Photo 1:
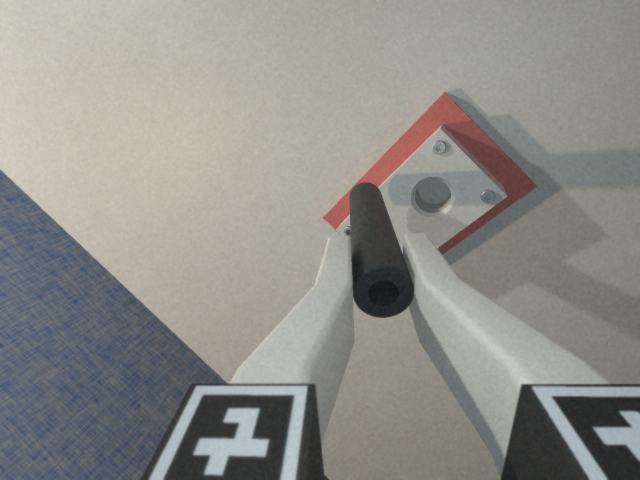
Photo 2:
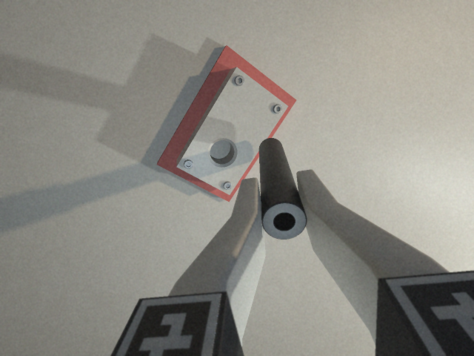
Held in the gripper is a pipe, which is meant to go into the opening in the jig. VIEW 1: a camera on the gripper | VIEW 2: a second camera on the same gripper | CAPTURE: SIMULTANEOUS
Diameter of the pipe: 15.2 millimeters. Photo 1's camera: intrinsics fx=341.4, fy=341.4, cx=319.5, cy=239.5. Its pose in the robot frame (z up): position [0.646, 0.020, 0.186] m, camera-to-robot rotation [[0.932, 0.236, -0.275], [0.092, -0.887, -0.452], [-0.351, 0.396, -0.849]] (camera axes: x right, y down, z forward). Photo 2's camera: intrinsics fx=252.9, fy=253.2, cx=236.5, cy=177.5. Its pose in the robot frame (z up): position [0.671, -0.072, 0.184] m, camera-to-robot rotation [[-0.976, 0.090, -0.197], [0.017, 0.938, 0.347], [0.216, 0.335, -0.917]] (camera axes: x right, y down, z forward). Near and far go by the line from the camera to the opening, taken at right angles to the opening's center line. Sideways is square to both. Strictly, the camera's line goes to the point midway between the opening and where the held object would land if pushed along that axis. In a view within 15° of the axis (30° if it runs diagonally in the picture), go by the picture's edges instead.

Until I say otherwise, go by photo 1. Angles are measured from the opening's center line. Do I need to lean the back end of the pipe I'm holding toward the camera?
No.
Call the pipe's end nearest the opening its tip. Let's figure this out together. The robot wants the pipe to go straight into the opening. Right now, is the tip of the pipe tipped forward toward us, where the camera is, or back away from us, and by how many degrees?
Back away from us, 8 degrees.
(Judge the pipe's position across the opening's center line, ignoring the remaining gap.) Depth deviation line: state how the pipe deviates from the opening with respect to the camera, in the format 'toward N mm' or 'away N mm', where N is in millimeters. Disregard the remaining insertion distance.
away 10.7 mm
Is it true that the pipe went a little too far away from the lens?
Yes
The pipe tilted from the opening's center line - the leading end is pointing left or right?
left
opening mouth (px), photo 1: (432, 197)
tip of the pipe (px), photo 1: (365, 198)
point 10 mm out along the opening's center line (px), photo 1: (430, 204)
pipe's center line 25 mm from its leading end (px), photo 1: (368, 215)
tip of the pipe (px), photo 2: (270, 149)
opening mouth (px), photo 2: (222, 153)
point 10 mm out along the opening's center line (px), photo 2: (225, 156)
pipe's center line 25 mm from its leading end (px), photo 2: (273, 163)
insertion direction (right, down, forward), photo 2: [-0.22, -0.33, 0.92]
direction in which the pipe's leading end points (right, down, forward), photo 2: [0.07, -0.40, 0.92]
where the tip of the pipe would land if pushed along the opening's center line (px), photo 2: (265, 145)
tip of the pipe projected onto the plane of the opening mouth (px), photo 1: (370, 191)
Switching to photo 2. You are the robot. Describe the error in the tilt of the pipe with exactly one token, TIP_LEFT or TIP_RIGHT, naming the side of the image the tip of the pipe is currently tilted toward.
TIP_RIGHT
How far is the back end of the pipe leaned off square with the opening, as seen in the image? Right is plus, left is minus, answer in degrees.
-16°
